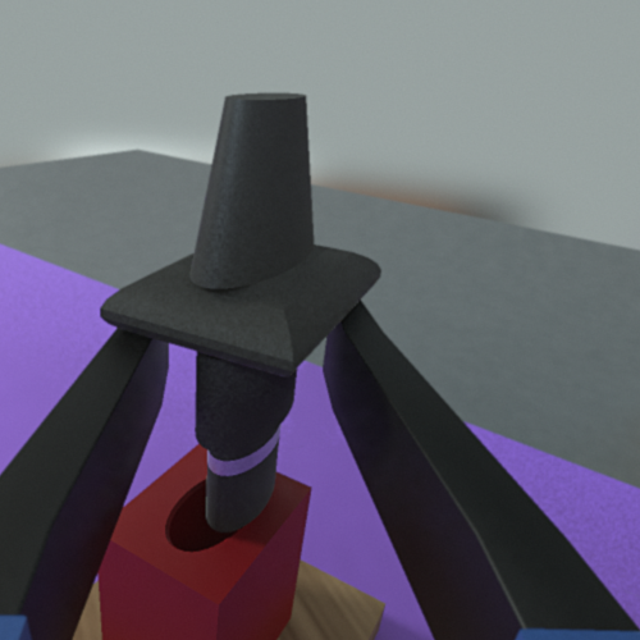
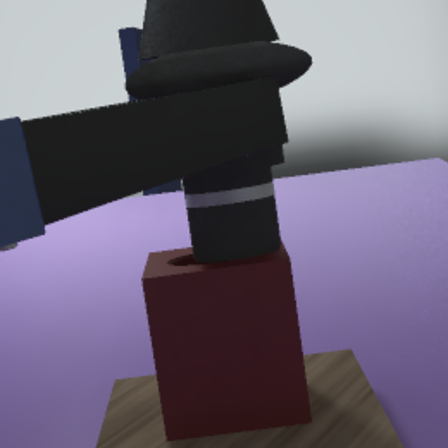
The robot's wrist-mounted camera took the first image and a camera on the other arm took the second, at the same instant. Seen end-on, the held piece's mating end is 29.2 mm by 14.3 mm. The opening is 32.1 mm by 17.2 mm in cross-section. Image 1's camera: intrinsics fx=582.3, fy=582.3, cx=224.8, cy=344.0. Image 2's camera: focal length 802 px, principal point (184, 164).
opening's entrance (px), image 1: (215, 507)
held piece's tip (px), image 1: (241, 498)
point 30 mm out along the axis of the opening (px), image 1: (221, 412)
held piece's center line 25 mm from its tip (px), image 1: (246, 420)
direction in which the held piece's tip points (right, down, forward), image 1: [-0.04, 0.89, 0.45]
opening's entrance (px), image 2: (216, 256)
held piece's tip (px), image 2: (238, 254)
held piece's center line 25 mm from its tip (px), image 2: (227, 180)
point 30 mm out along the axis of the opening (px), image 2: (204, 167)
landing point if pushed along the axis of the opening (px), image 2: (238, 255)
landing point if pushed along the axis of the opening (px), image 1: (241, 499)

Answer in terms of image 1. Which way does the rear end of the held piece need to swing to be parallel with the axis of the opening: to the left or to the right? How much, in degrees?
1° right

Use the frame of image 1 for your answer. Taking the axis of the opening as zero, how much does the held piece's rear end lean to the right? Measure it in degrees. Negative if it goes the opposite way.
-1

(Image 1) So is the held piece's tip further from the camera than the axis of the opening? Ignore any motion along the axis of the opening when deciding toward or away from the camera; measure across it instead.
yes

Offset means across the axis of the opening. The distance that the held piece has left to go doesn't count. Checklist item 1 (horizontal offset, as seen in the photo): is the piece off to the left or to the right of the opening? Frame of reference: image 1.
Right

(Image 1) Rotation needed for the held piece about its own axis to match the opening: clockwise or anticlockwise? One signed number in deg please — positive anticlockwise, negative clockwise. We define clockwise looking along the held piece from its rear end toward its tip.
-4

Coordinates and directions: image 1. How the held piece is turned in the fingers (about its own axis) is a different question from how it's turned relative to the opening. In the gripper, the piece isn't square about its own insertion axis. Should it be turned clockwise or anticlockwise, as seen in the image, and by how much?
anticlockwise, 28°

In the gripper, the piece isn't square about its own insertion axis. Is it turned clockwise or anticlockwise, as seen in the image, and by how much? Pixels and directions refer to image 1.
clockwise, 28°
